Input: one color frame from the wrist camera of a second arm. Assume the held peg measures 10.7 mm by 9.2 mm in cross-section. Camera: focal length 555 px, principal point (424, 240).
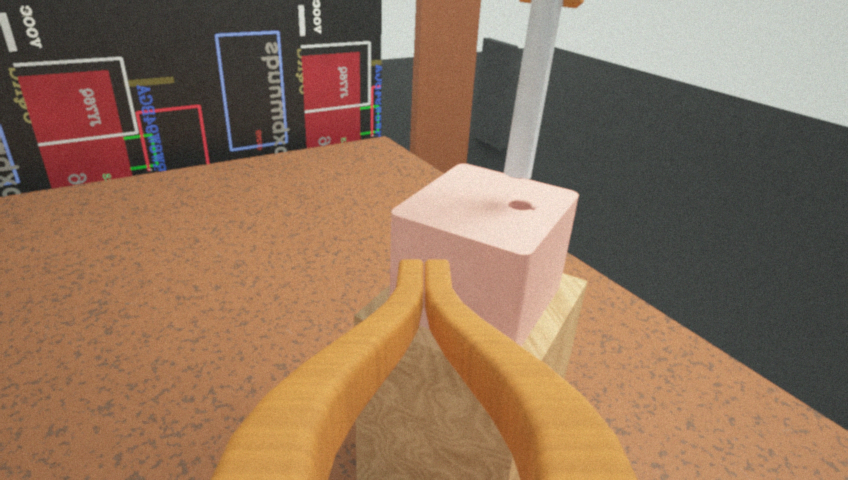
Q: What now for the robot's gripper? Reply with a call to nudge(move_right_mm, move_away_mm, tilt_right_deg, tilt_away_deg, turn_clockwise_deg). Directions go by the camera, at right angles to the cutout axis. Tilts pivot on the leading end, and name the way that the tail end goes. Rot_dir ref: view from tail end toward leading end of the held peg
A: nudge(3.2, 0.2, -1, -4, -15)
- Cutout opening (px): (519, 204)
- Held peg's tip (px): (515, 175)
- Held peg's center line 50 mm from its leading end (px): (538, 40)
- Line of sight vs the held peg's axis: 72°
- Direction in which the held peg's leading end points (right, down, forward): [-0.09, 0.90, 0.44]
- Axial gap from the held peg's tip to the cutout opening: 0.0124 m
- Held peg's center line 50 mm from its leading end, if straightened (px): (534, 41)
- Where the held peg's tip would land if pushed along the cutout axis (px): (511, 203)
